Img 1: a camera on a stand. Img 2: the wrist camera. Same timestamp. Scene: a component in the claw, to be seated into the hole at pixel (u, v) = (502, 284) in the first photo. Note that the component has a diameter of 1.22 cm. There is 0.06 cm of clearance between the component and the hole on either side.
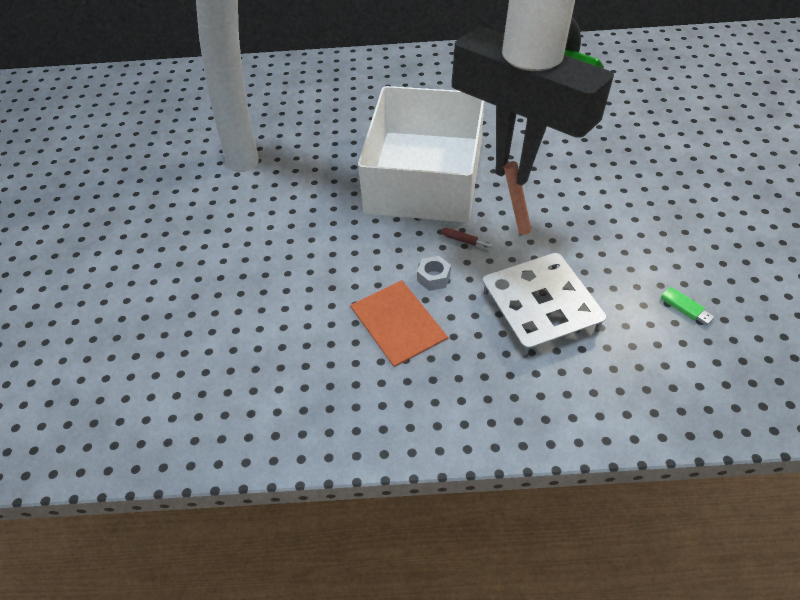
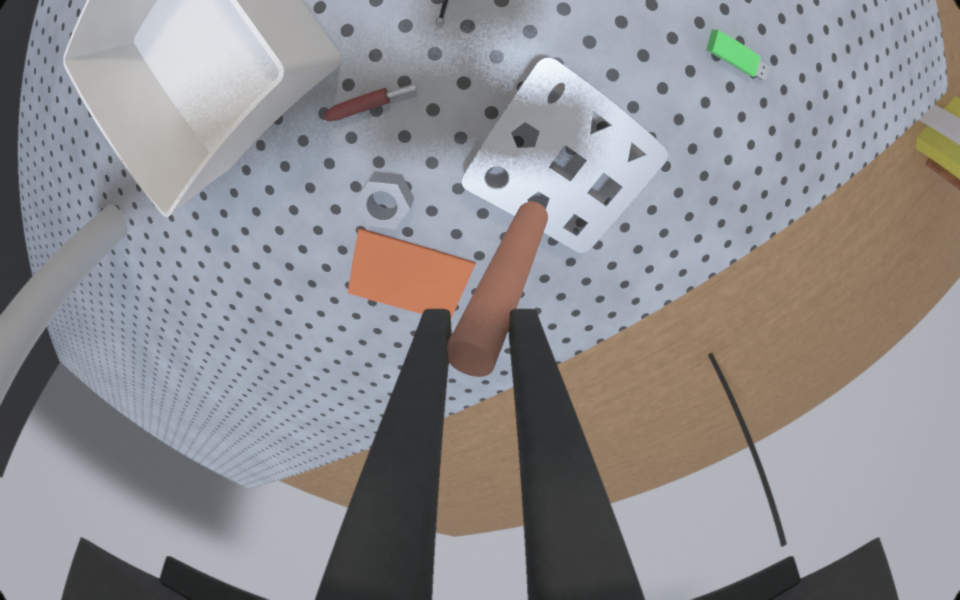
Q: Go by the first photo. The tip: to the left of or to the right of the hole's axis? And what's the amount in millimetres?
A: right, 14.9 mm

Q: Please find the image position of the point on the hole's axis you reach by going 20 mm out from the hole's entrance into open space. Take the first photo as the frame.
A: (503, 271)

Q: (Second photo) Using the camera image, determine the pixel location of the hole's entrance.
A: (496, 178)

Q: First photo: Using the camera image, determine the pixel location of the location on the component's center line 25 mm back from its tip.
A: (520, 209)

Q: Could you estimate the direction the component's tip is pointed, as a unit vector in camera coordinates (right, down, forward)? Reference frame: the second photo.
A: [0.31, -0.63, 0.71]

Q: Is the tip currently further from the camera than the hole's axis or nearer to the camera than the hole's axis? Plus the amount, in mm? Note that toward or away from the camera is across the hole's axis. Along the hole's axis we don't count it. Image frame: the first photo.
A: further, 6.8 mm

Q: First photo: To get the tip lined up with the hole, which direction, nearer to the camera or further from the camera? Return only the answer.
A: nearer

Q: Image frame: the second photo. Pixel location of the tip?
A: (532, 215)

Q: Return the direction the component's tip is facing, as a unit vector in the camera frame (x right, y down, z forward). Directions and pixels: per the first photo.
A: [0.30, 0.73, 0.61]

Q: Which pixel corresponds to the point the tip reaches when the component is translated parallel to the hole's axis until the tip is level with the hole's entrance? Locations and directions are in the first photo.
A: (517, 281)

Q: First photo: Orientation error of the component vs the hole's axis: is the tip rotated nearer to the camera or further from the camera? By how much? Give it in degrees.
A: nearer, 8°

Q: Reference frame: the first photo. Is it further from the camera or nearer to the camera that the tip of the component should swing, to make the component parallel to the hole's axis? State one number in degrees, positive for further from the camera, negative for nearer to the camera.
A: 8

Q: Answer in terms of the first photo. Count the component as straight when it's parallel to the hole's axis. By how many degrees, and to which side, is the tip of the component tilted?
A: 17° to the right

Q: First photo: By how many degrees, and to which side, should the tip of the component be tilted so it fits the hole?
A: 17° to the left

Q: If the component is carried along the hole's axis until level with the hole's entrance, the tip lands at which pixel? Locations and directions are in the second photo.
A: (515, 157)

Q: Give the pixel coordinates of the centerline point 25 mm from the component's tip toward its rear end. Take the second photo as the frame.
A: (517, 249)

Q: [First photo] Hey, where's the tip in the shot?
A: (525, 230)
